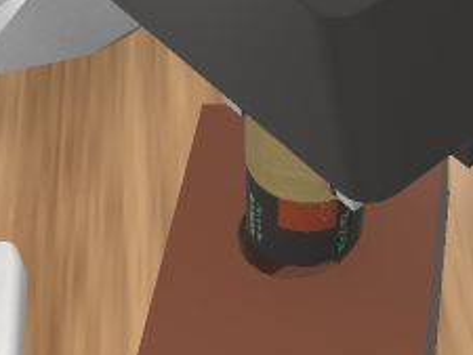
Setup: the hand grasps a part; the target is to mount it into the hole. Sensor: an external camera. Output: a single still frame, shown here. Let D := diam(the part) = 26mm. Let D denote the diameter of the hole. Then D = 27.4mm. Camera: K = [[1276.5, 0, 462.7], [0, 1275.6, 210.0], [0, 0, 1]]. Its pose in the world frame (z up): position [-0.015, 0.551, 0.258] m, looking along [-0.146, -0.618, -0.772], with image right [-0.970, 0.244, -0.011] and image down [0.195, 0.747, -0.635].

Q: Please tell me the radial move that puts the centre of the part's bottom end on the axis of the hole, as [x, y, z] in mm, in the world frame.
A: [1.7, -2.4, 0.0]
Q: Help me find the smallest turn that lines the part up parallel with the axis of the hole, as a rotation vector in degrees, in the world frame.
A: [1, 8, 0]
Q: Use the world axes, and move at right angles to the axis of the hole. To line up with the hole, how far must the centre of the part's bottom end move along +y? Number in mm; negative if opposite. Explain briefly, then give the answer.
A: Move right ≈ -1.7 mm, along [-1.00, 0.03, 0.00]
Move farther from the camera ≈ 2.3 mm, along [-0.03, -1.00, 0.00]
y: -1.7 × 0.03 + 2.3 × -1.0 = -2.4 mm
=> -2.4
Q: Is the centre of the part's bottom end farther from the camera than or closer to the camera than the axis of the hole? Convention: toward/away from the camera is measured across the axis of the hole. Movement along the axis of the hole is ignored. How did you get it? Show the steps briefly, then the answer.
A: Leading end at (304, 222), hole at (298, 230)
Gap along the axis ≈ 5.3 mm
Pushed straight in, it lands at (307, 236)
Its miss has a component of 7.9 px closer to the camera
Scale that way ≈ 3.42 px/mm
Offset = 7.9 / 3.42 = 2.3 mm
=> closer
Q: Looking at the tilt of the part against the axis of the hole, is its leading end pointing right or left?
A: left
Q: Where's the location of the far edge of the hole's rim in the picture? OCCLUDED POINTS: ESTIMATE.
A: (290, 185)
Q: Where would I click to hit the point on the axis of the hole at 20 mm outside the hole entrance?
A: (287, 172)
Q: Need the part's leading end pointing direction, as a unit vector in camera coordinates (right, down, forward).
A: [-0.13, 0.65, 0.75]
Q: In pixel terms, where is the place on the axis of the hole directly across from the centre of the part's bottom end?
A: (295, 215)
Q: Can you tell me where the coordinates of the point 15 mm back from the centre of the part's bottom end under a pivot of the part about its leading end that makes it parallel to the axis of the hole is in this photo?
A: (296, 178)
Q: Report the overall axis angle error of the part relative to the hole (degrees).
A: 8°
